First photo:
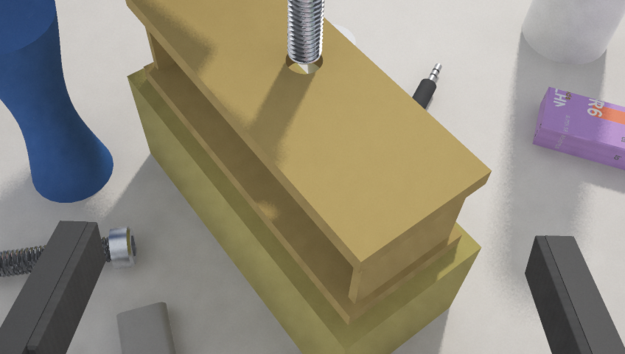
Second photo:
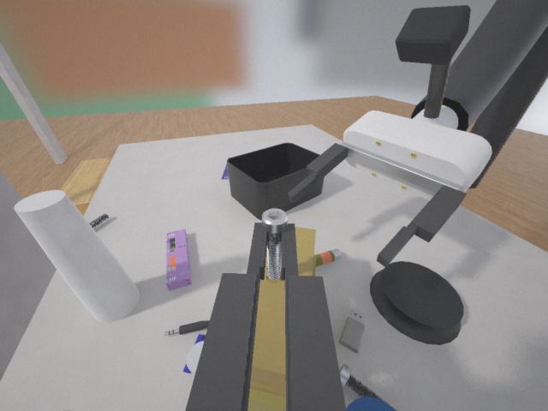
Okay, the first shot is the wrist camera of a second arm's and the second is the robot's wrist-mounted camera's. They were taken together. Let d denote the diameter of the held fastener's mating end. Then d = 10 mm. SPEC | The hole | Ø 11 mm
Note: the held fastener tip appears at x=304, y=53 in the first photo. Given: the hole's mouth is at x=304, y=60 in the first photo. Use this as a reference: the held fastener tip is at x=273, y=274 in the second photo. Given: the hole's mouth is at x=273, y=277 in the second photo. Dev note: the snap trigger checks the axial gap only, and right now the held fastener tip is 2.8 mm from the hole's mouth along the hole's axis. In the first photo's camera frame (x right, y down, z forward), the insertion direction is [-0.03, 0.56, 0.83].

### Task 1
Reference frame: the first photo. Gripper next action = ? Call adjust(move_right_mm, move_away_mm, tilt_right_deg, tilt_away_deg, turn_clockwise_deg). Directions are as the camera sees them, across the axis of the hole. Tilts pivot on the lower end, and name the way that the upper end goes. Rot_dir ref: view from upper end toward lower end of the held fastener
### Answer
adjust(0.0, 0.0, 0, 0, 0)
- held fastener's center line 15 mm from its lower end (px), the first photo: x=305, y=12
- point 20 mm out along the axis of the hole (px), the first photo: x=305, y=6
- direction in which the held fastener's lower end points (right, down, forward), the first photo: [-0.03, 0.56, 0.83]
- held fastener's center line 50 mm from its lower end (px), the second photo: x=274, y=223
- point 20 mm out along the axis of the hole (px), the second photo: x=274, y=259
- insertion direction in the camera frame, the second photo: [-0.01, 0.81, 0.59]
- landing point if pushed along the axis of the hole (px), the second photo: x=273, y=277
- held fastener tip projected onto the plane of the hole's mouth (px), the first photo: x=304, y=60
